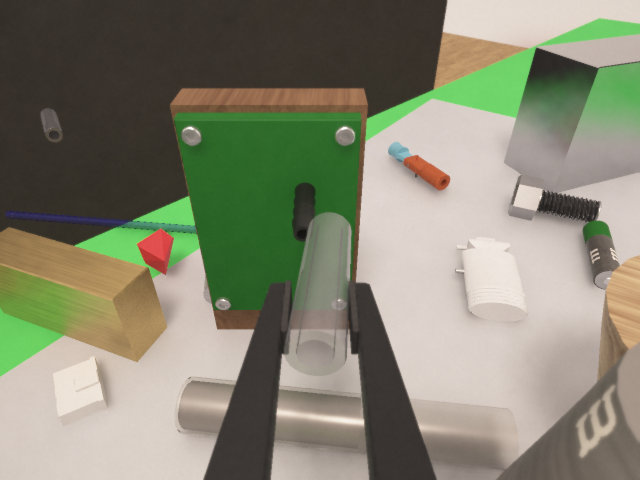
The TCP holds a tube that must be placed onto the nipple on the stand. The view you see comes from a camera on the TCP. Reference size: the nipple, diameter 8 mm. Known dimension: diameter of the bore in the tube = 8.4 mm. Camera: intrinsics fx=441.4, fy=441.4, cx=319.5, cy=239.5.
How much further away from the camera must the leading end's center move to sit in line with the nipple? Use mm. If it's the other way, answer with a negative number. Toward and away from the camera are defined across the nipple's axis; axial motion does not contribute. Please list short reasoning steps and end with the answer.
Leading end at (329, 231), nipple at (302, 234)
Gap along the axis ≈ 2.6 mm
Pushed straight on, it lands at (329, 226)
Its miss has a component of 8.2 px towards the camera
Scale that way ≈ 2.47 px/mm
Offset = 8.2 / 2.47 = 3.3 mm
=> 3.3

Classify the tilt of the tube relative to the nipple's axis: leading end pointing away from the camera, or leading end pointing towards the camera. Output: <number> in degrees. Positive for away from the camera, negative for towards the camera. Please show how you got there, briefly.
If it were straight, the tube would be seen about 36° from end-on
It's seen about 30° from end-on
Its rear end leans 36 - 30 = 6° towards the camera, so its leading end points away from the camera
=> 6

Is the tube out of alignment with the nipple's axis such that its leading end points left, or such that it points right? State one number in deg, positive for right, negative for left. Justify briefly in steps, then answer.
Leading end at (329, 231)
50 mm back along its center line: (316, 343)
If it were straight, that would be at (333, 359)
The difference has a component of 17.7 px left
At about 4.41 px/mm, that's 17.7 / 4.41 = 4.0 mm
Its rear end leans asin(4.0 / 50) = 5° that way, so its leading end points right
=> 5

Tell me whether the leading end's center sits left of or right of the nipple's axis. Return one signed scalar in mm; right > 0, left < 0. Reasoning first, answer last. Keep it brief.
Leading end at (329, 231), nipple at (302, 234)
Gap along the axis ≈ 2.6 mm
Pushed straight on, it lands at (329, 226)
Its miss has a component of 26.6 px right
Scale that way ≈ 3.06 px/mm
Offset = 26.6 / 3.06 = 8.7 mm
=> 8.7

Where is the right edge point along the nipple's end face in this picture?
(312, 234)

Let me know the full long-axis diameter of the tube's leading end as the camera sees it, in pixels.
43

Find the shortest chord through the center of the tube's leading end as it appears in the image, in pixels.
37

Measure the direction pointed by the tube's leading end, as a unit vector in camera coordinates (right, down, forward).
[0.08, -0.52, 0.85]

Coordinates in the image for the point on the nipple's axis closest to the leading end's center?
(302, 239)
